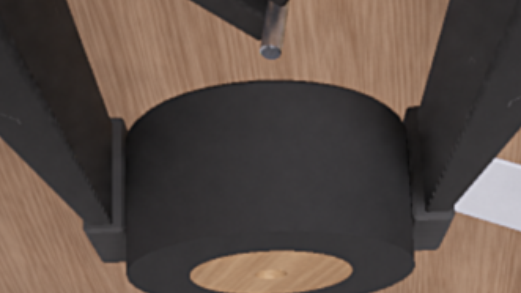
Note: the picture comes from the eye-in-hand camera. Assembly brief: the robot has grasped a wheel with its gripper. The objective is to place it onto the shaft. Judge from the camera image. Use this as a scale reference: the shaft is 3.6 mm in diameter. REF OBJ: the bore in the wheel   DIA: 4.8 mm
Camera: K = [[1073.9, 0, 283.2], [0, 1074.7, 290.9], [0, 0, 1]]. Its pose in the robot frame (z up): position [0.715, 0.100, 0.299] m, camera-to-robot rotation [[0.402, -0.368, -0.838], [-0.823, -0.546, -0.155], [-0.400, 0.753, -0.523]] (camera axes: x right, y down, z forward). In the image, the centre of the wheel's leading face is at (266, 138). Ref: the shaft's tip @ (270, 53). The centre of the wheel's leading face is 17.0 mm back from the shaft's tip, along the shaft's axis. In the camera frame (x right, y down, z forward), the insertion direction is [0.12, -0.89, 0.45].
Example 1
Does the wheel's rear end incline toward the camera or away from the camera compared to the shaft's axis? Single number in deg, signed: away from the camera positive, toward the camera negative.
+11.7
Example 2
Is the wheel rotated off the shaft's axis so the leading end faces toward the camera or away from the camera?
Toward
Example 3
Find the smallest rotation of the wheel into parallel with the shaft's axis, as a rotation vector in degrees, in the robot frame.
[-14, 7, 2]
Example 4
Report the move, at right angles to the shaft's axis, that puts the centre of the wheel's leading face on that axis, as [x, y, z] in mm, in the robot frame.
[-1.7, 0.9, 0.3]
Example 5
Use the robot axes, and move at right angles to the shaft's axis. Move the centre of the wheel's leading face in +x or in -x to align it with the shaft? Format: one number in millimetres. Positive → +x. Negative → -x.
-1.7
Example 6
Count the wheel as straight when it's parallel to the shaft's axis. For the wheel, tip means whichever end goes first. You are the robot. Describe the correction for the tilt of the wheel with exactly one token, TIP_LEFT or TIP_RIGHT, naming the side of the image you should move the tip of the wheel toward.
TIP_RIGHT
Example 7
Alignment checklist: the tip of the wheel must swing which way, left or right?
right
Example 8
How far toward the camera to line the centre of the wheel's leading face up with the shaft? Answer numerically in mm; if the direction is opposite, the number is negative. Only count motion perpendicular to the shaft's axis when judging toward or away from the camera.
-1.3
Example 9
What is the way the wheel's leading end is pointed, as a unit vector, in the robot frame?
[0.13, 0.52, -0.84]
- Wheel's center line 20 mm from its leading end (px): (271, 265)
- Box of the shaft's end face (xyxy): [259, 46, 281, 61]
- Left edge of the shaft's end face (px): (259, 51)
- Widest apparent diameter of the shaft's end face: 22 px
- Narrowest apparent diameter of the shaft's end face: 14 px
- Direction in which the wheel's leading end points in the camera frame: [-0.04, -0.97, 0.25]
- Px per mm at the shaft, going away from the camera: 4.0
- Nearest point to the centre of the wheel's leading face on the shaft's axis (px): (256, 141)
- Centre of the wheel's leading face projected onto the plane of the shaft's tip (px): (279, 49)
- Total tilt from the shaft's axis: 15.6°
